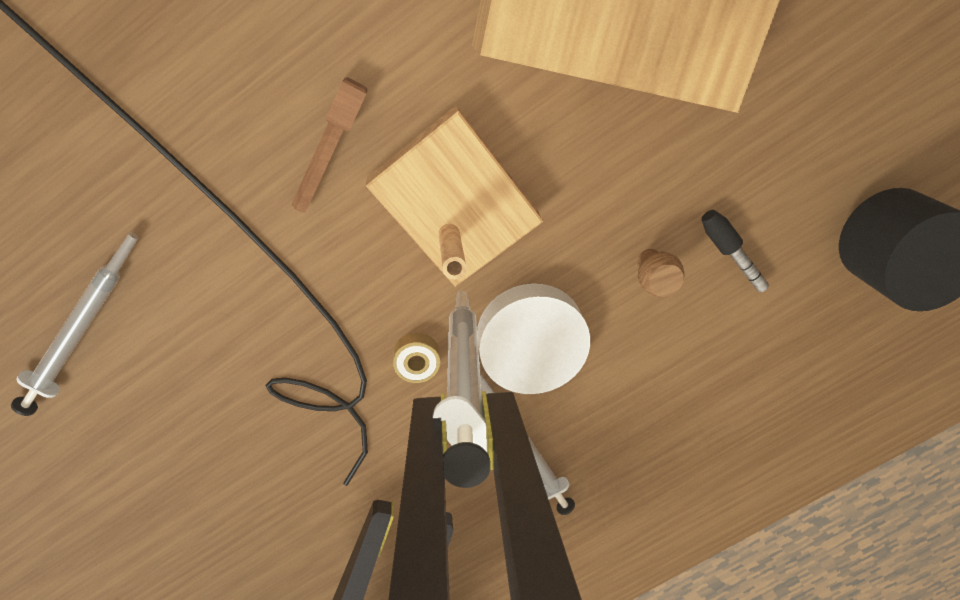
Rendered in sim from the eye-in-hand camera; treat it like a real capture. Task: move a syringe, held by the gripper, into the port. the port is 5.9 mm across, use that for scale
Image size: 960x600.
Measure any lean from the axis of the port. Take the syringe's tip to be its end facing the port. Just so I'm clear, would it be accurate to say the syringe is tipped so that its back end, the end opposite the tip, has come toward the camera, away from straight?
Yes

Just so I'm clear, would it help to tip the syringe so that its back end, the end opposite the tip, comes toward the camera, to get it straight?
No

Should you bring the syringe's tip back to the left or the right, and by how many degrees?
The left, 2.9°

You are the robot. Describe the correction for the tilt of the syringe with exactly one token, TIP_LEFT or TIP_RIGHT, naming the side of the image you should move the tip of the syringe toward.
TIP_LEFT

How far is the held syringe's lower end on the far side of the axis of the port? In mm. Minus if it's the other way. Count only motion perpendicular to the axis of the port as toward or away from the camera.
4.9

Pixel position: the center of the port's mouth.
(454, 268)

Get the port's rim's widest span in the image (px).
16 px

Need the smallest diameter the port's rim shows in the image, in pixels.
14 px

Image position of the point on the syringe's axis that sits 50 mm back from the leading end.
(463, 354)

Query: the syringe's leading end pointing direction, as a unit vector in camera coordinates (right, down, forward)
[-0.03, -0.35, 0.93]

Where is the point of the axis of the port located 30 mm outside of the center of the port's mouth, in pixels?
(459, 302)

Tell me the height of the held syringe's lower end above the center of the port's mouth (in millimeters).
14.7 mm

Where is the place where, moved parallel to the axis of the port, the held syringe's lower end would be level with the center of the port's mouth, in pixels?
(459, 279)

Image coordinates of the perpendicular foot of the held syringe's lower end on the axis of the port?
(457, 284)
